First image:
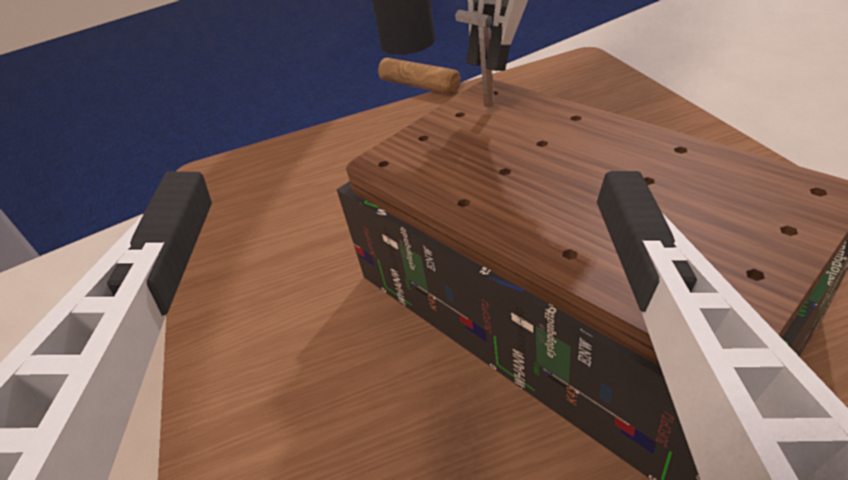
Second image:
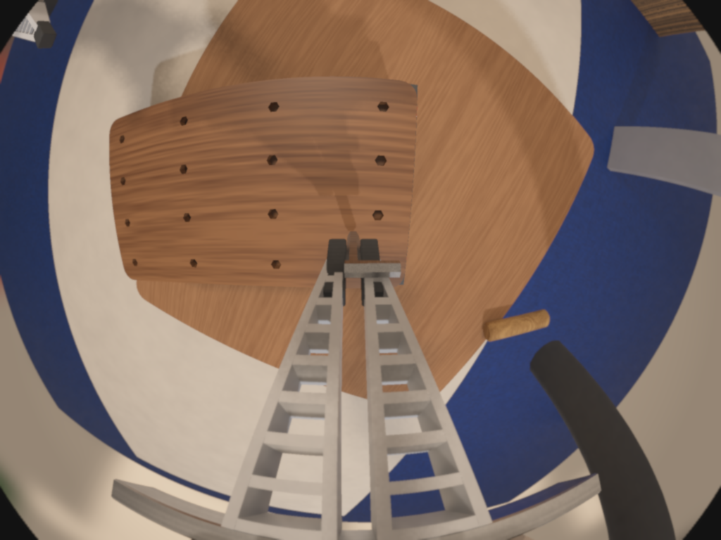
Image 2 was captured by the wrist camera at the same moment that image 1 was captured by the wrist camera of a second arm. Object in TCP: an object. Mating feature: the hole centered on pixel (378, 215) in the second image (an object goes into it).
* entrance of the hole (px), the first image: (460, 114)
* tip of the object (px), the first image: (489, 105)
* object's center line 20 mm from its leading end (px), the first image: (486, 68)
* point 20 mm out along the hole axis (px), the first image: (455, 78)
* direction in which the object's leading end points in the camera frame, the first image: [0.14, 0.74, 0.66]
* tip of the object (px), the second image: (353, 235)
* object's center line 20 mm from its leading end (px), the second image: (353, 248)
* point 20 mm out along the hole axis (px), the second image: (383, 223)
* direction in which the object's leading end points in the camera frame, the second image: [-0.03, -0.37, 0.93]
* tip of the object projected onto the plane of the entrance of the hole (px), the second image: (353, 233)
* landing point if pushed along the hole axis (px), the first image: (489, 112)
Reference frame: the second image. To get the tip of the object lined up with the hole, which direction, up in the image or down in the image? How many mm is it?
9.3 mm up
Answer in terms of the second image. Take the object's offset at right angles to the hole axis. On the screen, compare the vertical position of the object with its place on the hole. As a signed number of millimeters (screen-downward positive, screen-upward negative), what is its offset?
+9.3 mm
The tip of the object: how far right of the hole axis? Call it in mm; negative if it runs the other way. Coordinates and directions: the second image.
-12.1
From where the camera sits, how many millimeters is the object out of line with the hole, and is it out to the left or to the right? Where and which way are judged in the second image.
12.1 mm, to the left
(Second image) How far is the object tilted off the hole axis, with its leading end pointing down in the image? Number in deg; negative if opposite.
0
